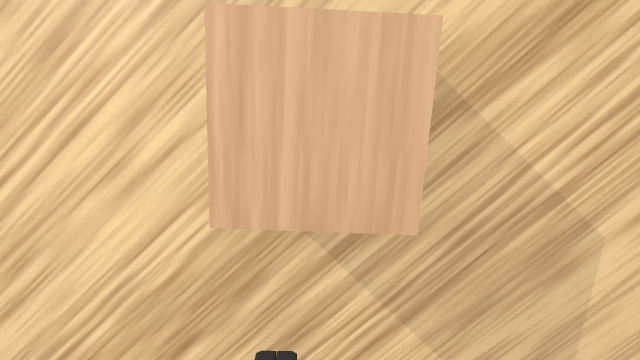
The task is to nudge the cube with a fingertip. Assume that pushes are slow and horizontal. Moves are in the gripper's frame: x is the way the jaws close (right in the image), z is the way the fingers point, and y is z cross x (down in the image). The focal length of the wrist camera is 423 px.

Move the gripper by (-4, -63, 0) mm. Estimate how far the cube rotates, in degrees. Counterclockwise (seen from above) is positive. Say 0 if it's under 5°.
-22
